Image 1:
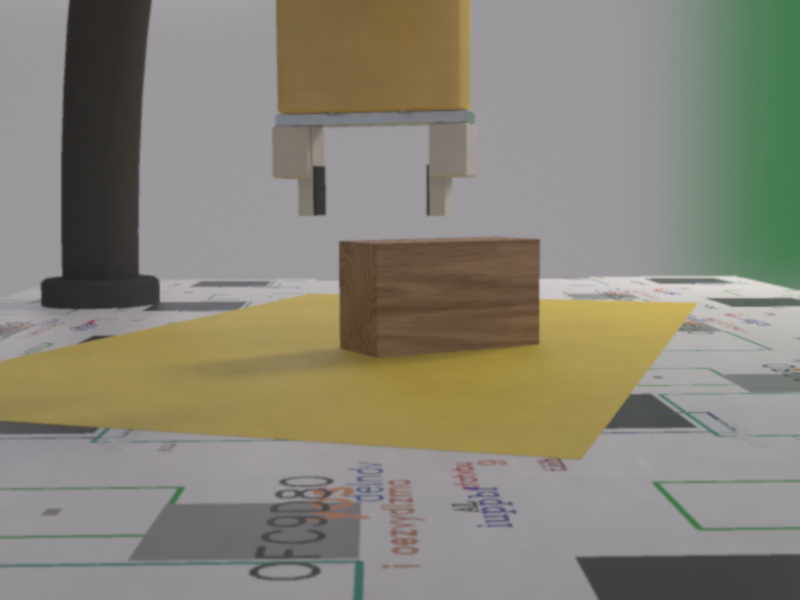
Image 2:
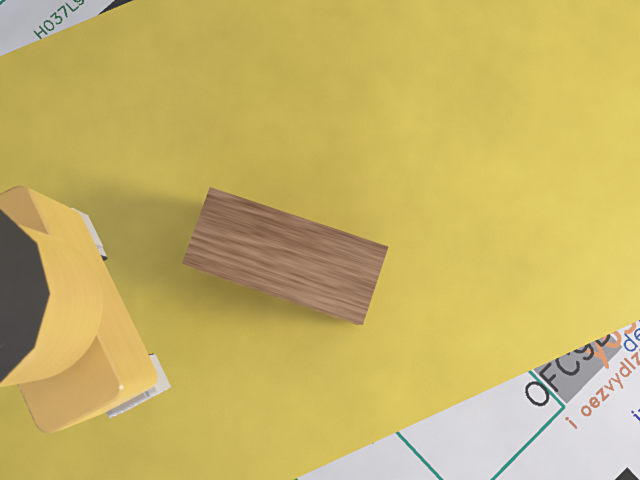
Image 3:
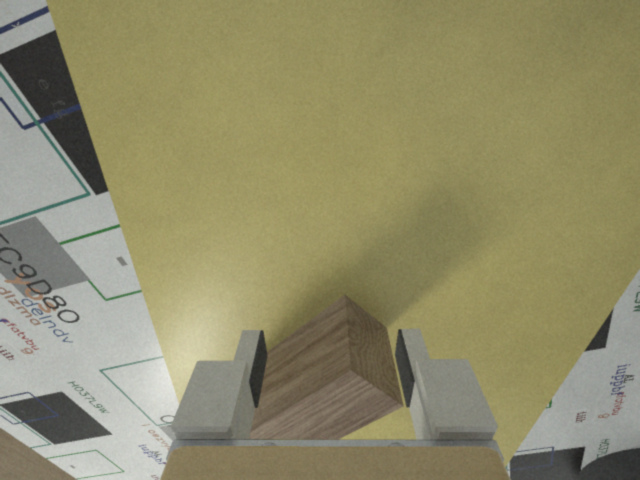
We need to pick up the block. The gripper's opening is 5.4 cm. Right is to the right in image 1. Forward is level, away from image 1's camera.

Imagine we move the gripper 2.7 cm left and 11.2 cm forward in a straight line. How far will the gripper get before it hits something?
All the way
